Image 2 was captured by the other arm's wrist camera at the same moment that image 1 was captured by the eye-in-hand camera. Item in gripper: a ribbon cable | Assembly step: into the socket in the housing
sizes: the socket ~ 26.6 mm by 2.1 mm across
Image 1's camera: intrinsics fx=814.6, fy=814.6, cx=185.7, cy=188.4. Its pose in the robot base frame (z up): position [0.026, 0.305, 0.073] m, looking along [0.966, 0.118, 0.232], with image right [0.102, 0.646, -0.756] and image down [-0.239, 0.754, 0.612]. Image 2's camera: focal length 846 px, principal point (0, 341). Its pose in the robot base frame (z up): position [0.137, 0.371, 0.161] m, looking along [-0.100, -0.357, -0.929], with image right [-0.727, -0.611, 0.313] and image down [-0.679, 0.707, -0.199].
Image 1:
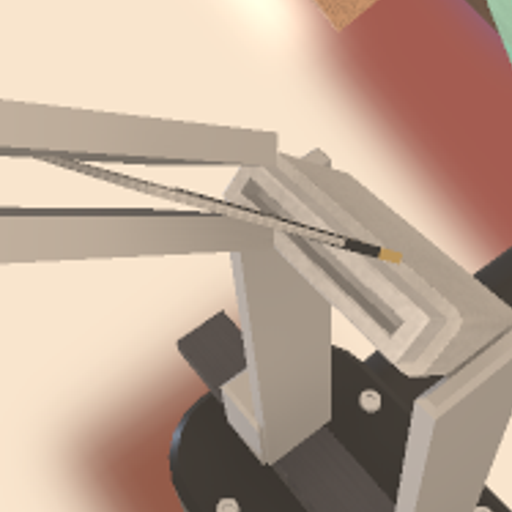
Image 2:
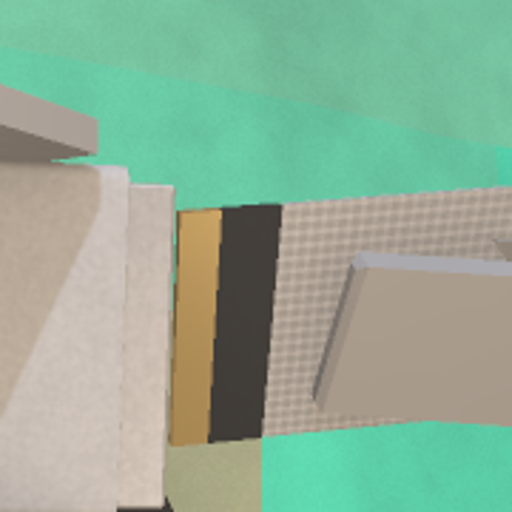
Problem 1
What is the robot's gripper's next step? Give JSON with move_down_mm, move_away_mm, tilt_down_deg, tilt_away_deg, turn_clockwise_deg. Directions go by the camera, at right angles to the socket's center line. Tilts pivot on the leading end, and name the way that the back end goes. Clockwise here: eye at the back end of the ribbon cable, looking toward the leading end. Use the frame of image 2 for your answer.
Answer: {"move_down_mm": 1.2, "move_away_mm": -1.8, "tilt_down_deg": 7, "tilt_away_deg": 0, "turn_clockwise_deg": 23}

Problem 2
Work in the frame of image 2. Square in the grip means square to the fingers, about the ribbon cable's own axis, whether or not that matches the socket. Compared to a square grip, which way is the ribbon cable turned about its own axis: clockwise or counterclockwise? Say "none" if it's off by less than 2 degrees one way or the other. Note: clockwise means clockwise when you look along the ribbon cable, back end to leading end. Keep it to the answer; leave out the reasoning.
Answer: clockwise
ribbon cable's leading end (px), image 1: (307, 230)
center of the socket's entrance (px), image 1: (313, 250)
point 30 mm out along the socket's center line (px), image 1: (133, 222)
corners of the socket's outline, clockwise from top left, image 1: (248, 177), (401, 320), (389, 335), (239, 191)
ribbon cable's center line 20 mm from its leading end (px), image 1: (182, 196)
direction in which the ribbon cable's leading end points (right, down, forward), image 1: [0.71, 0.20, 0.67]
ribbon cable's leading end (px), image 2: (173, 335)
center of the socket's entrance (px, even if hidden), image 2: (162, 346)
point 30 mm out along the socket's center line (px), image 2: (450, 356)
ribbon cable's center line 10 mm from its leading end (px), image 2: (269, 326)
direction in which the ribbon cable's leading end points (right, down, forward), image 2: [-0.99, 0.09, -0.08]
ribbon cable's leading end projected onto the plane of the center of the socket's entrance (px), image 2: (157, 334)
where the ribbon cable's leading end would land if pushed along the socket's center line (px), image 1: (314, 232)

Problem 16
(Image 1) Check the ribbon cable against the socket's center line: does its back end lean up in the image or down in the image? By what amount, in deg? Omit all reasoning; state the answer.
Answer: 3 degrees up

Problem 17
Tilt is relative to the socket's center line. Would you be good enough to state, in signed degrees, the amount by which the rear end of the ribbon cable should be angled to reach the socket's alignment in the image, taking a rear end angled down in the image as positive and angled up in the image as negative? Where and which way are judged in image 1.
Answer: +3°

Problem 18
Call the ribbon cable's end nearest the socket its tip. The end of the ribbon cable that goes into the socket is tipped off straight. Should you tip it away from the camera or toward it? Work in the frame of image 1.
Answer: away
